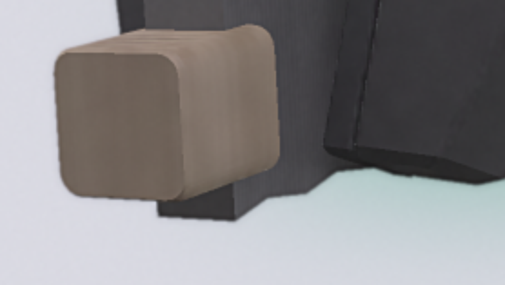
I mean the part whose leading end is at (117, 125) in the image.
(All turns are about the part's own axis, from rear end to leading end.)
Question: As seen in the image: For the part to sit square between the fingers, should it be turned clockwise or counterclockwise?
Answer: Clockwise
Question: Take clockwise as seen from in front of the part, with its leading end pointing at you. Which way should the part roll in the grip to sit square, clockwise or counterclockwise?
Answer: Clockwise
